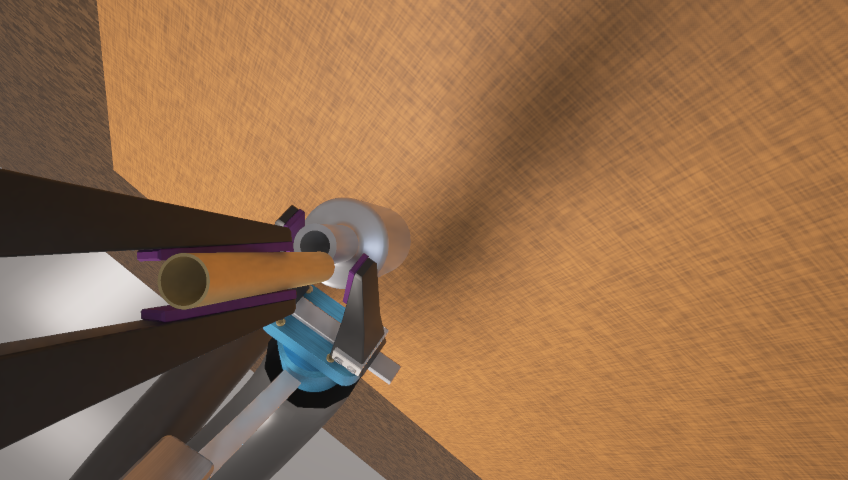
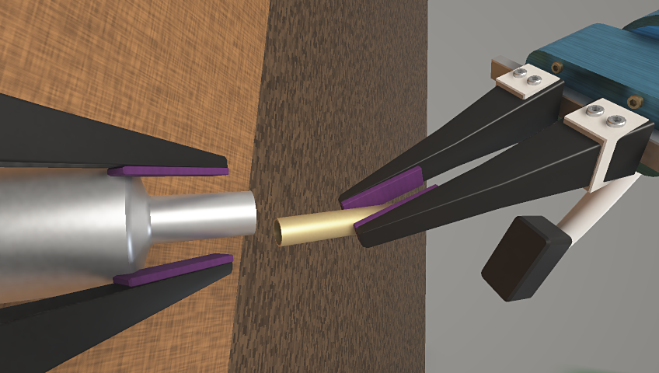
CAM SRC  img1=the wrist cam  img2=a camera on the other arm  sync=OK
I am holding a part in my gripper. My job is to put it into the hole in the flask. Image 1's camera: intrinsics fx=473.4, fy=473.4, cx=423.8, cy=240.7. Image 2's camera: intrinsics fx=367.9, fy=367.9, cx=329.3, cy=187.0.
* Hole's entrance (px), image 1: [315, 245]
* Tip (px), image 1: [319, 267]
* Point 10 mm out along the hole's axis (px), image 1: [304, 246]
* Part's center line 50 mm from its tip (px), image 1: [241, 275]
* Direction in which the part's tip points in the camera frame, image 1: [0.12, 0.02, 0.99]
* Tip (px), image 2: [277, 232]
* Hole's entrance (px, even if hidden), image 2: [251, 212]
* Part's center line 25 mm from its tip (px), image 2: [342, 223]
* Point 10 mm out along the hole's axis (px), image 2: [279, 210]
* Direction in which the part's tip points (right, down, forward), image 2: [-0.91, 0.09, -0.41]
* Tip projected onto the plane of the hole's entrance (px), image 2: [254, 234]
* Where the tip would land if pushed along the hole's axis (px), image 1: [327, 265]
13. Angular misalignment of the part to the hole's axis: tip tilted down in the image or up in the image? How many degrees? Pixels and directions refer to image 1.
Down, 2.4°
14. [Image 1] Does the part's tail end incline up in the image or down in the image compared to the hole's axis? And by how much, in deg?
Up, 2.4°
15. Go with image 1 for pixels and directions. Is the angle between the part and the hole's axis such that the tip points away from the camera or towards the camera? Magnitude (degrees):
Towards, 1.1°
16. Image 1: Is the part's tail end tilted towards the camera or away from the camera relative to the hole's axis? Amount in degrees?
Away, 1.1°
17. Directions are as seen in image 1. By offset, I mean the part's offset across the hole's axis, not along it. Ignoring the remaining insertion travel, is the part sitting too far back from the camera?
No.
